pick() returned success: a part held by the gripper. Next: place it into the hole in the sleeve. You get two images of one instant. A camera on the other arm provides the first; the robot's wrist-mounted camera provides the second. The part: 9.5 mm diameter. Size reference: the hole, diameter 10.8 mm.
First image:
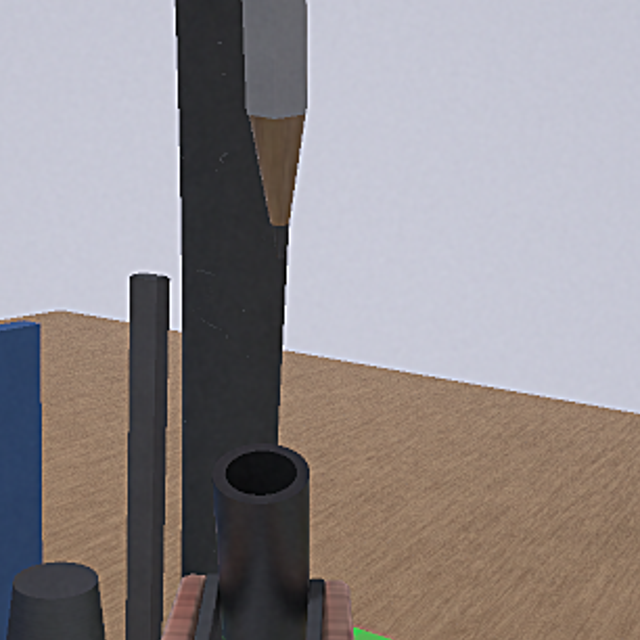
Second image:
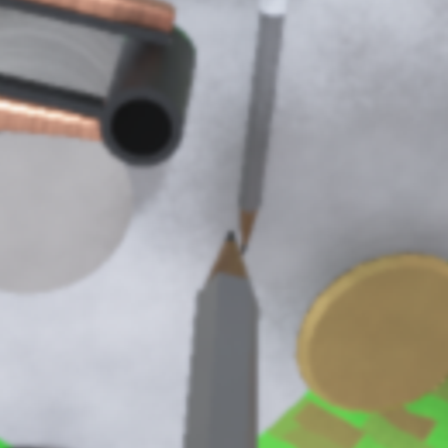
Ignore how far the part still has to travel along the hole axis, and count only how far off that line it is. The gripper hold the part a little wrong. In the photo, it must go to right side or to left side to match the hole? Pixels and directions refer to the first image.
Left side

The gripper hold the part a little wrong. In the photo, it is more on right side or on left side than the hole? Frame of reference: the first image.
Right side

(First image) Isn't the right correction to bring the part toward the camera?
Yes

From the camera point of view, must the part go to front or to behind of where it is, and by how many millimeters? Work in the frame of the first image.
To front, 17.3 mm
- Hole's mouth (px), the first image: (261, 472)
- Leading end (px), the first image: (280, 256)
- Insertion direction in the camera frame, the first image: [0.02, 0.86, 0.52]
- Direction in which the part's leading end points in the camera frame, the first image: [0.02, 0.87, 0.50]
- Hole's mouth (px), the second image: (141, 127)
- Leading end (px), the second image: (231, 232)
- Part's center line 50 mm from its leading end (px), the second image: (222, 400)
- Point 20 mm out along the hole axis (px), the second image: (129, 175)
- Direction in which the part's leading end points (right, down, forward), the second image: [0.05, -0.47, 0.88]
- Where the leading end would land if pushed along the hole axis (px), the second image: (237, 163)
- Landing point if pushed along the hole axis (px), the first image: (283, 407)
